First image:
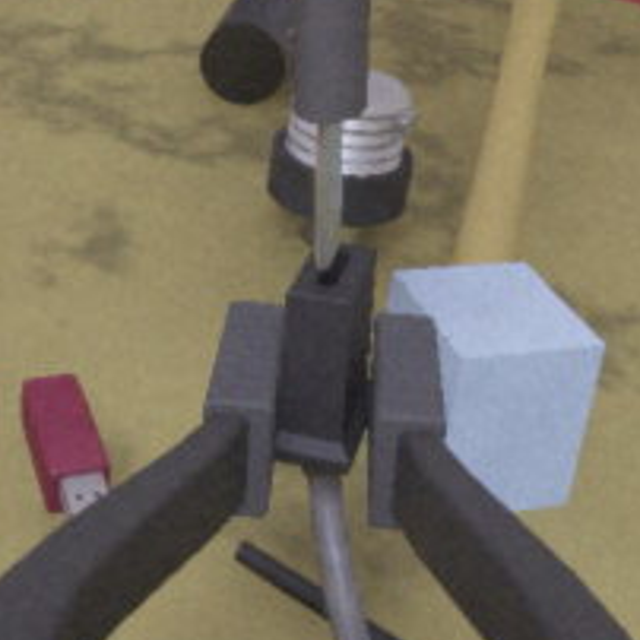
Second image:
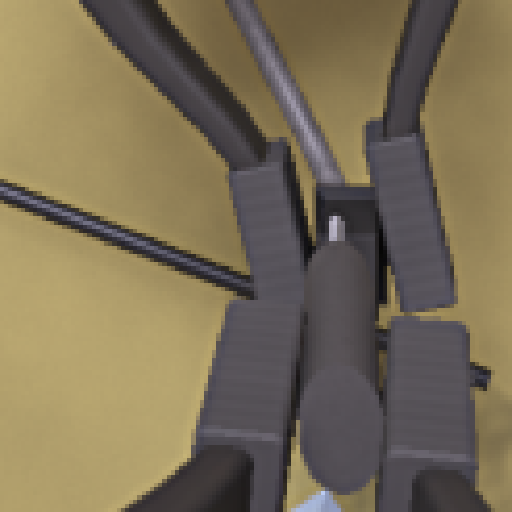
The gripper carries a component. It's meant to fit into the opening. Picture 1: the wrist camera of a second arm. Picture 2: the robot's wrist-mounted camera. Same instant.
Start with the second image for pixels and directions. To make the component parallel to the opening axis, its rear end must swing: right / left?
Left
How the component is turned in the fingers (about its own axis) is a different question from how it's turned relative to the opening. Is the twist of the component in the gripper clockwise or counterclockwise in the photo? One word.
counterclockwise
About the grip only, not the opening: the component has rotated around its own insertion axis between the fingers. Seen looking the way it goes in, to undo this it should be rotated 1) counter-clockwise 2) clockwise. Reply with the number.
2
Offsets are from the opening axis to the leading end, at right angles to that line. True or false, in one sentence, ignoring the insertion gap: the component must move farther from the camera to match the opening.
True, it must move farther from the camera.
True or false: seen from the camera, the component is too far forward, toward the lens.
True
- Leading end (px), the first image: [327, 256]
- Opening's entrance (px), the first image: [333, 268]
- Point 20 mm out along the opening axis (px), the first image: [342, 127]
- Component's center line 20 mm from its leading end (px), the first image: [330, 104]
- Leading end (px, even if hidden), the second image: [337, 245]
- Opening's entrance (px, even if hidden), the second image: [346, 290]
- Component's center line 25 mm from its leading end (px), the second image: [338, 306]
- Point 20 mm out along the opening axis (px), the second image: [342, 338]
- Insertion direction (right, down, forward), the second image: [0.06, -0.09, 0.99]
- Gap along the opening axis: 6 mm
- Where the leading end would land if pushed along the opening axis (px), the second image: [339, 233]
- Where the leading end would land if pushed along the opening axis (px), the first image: [325, 299]
